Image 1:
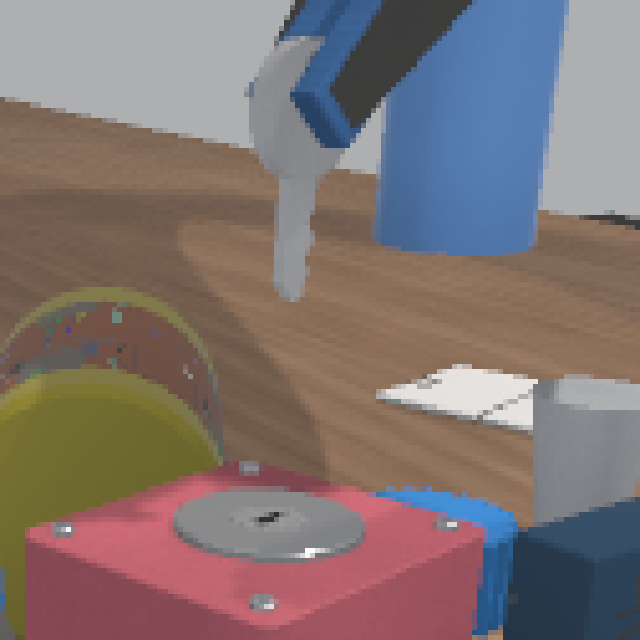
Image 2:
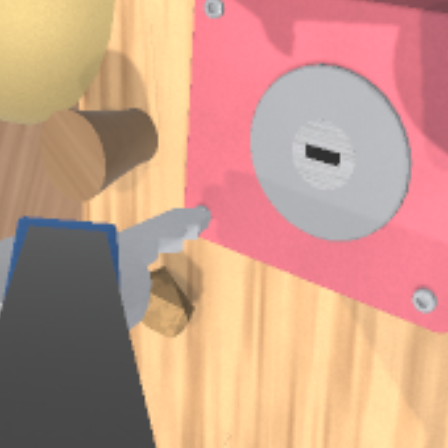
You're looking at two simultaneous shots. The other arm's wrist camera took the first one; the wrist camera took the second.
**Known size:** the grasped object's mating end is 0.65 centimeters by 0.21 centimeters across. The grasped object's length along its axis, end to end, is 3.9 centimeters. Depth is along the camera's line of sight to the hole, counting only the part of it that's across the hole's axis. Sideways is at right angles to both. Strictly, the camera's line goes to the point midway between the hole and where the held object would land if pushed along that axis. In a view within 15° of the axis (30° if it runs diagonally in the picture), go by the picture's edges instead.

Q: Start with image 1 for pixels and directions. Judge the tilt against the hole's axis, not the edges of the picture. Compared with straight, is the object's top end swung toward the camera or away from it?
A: The top end is swung away from the camera.
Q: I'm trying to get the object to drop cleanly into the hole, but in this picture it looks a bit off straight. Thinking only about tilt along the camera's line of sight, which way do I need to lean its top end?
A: Toward the camera
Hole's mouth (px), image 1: [268, 518]
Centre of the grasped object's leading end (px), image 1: [290, 299]
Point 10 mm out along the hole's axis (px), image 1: [272, 460]
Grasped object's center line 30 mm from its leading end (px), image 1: [305, 98]
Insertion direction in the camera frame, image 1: [0.00, 0.92, 0.38]
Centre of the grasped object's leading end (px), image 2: [204, 217]
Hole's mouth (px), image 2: [322, 155]
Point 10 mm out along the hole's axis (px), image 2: [290, 169]
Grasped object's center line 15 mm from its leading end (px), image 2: [136, 248]
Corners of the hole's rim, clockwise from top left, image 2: [306, 143], [340, 153], [339, 167], [305, 156]
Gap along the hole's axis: 36 mm
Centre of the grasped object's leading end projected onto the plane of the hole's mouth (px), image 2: [334, 158]
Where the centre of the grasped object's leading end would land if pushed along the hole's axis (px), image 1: [277, 515]
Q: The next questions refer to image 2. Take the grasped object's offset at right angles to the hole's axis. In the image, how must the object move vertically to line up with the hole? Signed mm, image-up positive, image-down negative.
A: +1 mm
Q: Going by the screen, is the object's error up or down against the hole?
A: The error is down on the screen.
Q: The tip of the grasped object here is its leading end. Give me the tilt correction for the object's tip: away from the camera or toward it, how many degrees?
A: Toward the camera, 3°
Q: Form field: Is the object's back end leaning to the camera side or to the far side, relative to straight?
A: The back end leans 3° to the camera side.
